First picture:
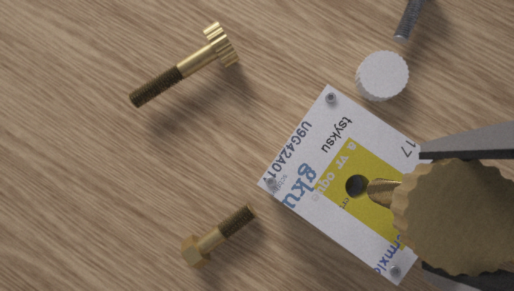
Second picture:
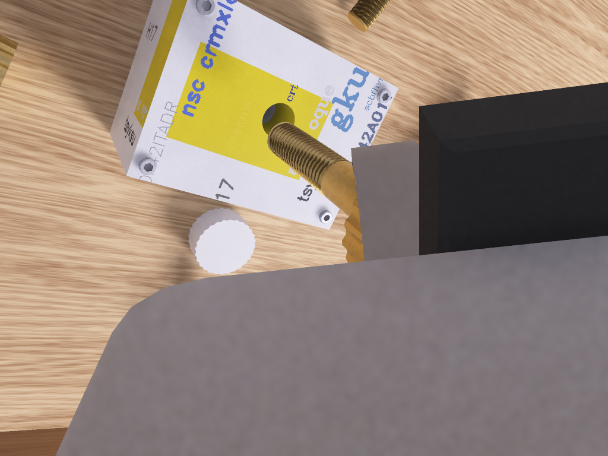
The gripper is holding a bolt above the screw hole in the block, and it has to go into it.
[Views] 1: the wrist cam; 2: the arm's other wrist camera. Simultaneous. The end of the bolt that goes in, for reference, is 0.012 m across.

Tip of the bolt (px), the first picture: [378, 190]
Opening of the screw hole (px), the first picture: [357, 186]
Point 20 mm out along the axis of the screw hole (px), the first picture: [366, 190]
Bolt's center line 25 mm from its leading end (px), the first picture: [396, 195]
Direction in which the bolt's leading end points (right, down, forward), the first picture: [0.09, 0.05, 0.99]
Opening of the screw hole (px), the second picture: [278, 120]
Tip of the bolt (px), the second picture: [283, 138]
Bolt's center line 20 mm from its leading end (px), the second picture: [309, 158]
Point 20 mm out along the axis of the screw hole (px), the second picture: [301, 136]
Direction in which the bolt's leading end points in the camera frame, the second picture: [-0.43, -0.45, 0.78]
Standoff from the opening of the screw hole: 17.8 mm
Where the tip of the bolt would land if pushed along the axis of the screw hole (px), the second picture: [263, 124]
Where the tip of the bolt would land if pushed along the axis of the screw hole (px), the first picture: [369, 187]
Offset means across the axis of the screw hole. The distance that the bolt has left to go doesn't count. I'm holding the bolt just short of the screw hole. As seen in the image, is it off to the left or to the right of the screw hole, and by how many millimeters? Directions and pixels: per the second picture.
To the left, 6.0 mm
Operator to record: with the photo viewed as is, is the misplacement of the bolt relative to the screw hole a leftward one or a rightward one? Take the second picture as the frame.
Leftward
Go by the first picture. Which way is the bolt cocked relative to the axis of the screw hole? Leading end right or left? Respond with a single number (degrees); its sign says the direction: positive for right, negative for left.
0
